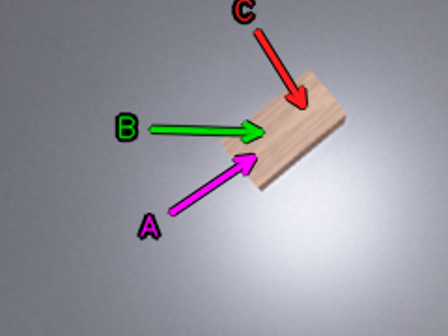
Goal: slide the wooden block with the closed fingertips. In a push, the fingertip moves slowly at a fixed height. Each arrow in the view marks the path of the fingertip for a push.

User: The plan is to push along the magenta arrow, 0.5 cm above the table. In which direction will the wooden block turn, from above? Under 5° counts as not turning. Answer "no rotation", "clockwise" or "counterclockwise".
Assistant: no rotation
